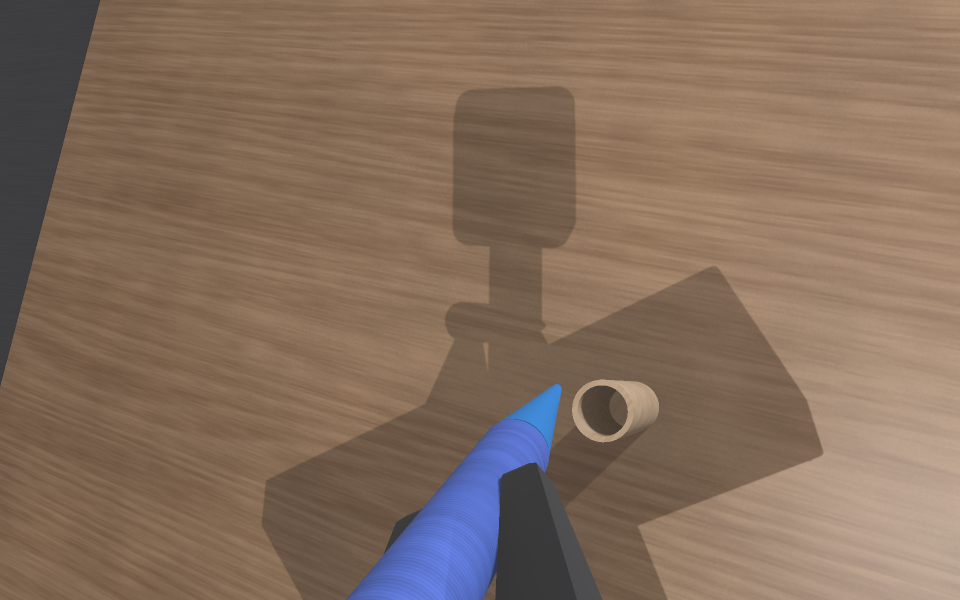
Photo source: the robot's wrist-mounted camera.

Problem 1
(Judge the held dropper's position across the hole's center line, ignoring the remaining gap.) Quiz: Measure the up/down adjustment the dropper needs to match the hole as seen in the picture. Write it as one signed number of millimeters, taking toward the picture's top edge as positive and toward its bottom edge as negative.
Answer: -6 mm
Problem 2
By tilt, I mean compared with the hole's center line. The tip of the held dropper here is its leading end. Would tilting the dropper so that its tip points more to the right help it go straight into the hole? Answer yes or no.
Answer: yes
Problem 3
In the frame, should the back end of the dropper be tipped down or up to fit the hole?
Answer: up
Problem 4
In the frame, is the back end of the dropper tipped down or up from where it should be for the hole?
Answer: down
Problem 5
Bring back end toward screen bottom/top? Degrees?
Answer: Toward screen top, 14°
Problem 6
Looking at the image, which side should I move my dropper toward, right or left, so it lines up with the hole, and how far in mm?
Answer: Right, 3 mm
